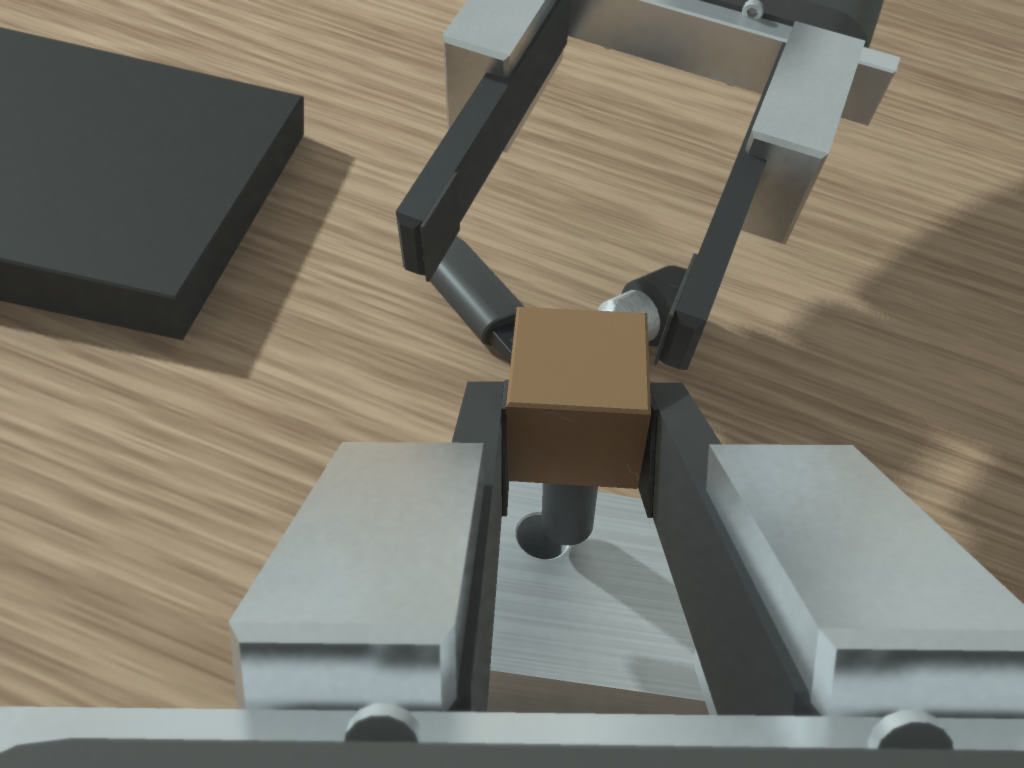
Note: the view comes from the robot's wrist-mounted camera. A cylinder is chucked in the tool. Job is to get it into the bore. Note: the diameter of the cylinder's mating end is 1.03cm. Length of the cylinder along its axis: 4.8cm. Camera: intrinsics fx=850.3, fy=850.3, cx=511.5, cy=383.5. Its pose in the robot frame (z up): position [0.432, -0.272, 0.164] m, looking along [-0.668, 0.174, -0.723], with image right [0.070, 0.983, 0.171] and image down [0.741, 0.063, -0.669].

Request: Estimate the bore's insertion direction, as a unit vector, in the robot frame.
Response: [0.00, 0.00, -1.00]
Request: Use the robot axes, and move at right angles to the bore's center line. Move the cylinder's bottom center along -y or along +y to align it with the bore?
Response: -y
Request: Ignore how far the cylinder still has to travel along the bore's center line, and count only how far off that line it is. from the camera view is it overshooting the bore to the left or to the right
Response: to the right
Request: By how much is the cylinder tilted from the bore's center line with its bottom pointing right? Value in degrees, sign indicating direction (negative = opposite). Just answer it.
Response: 9
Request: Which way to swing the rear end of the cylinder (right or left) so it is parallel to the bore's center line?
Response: Right
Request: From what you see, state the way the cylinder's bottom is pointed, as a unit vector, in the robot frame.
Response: [-0.02, 0.18, -0.98]
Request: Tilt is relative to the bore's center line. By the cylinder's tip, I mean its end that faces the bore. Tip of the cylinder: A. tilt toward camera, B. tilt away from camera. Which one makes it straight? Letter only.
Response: A
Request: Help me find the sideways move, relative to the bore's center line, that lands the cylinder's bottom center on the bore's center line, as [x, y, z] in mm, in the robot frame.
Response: [-0.5, -3.8, 0.0]
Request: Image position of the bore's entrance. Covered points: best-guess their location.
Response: [542, 535]
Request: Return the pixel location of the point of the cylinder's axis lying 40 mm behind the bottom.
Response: [577, 390]
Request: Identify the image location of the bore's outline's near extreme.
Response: [534, 556]
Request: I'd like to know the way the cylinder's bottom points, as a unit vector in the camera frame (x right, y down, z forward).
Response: [0.01, 0.66, 0.75]
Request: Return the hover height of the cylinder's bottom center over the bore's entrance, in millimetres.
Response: 6 mm
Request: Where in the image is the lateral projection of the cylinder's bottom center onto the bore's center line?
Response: [548, 519]
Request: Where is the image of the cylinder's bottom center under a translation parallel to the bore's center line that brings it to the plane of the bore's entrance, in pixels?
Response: [561, 538]
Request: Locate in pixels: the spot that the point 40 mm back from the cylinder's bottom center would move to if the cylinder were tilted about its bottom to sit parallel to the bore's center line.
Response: [621, 387]
